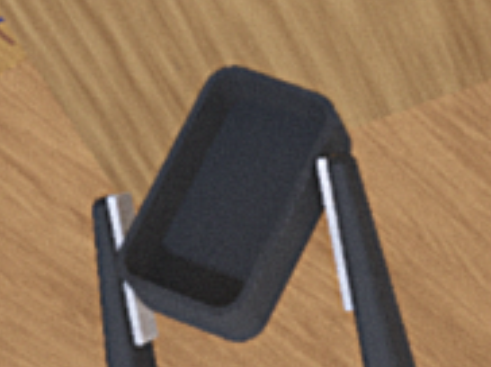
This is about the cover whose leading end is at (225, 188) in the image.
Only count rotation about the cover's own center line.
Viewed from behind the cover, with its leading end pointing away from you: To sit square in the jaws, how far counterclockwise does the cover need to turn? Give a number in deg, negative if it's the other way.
-29

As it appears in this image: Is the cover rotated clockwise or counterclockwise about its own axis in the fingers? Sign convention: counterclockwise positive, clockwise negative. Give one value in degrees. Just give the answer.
-29

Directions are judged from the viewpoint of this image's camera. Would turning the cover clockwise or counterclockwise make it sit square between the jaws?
Counterclockwise
